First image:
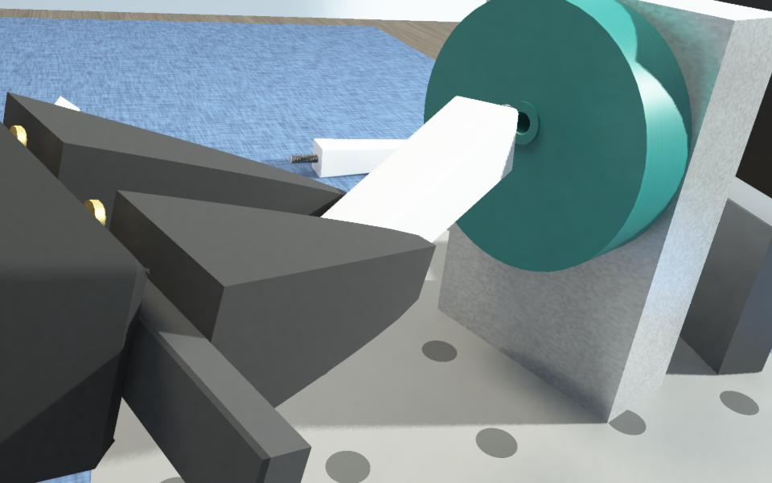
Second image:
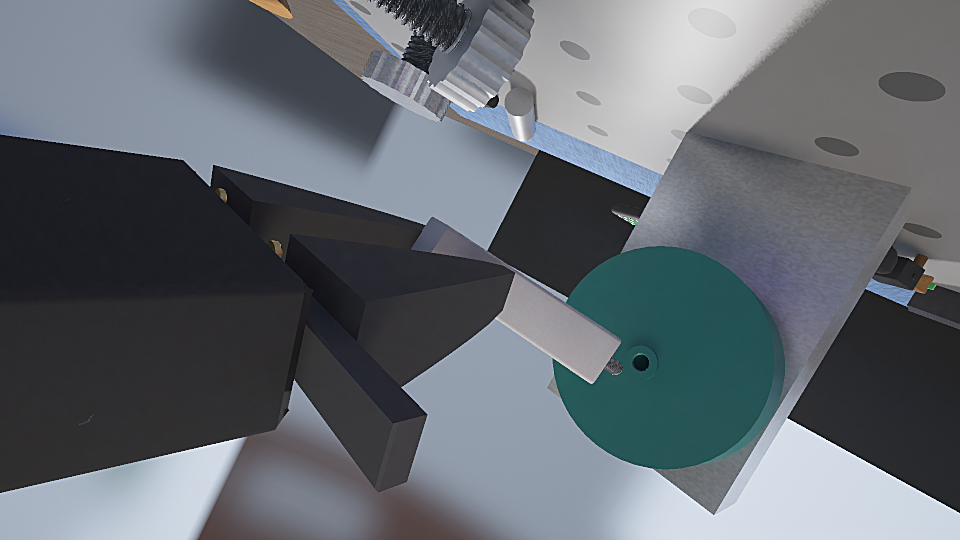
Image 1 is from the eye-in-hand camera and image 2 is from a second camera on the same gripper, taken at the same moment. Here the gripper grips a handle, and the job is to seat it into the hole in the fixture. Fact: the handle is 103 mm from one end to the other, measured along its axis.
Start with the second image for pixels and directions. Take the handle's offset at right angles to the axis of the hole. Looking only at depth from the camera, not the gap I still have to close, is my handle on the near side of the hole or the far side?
It's on the far side.
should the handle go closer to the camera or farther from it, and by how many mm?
closer to the camera, 4.7 mm
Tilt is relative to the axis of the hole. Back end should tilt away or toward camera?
toward
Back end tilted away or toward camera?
away
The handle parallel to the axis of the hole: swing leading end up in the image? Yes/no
Yes
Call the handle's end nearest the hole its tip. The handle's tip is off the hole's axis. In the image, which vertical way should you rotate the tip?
Up
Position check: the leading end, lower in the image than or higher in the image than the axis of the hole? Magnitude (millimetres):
Lower, 4.6 mm
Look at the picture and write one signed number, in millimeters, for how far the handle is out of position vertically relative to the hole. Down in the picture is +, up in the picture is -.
+4.6 mm
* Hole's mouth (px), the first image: (520, 123)
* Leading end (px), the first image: (506, 112)
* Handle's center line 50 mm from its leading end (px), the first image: (432, 179)
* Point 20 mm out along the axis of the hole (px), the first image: (480, 131)
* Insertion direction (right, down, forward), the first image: [0.76, -0.23, 0.61]
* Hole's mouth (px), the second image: (640, 362)
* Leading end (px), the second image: (616, 368)
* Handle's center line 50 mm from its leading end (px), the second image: (538, 315)
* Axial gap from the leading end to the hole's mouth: 12.2 mm
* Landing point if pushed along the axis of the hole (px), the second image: (628, 370)
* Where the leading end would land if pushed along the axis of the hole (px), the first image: (531, 108)
